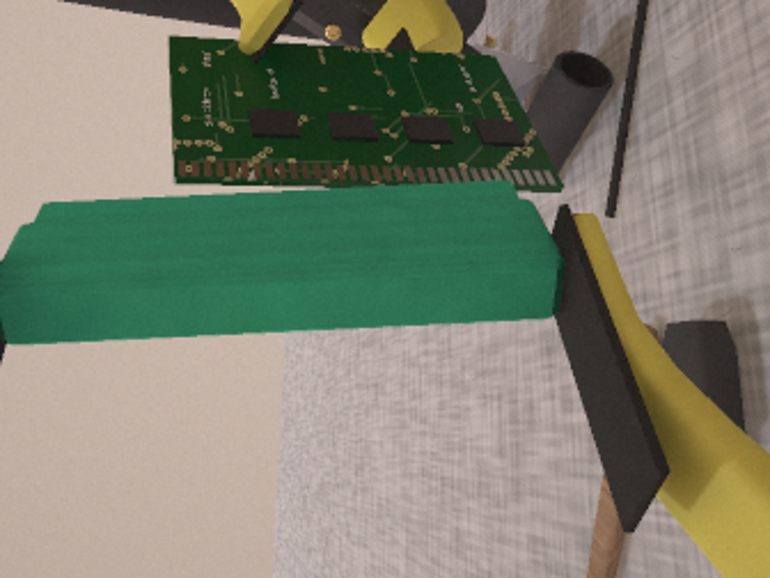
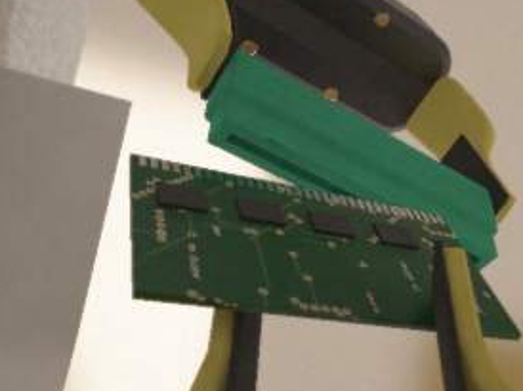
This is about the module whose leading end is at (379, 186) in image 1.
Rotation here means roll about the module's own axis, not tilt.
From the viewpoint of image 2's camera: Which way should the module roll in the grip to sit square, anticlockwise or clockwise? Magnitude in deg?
anticlockwise, 26 deg

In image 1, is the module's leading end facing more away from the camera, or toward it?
toward

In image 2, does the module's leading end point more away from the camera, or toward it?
away
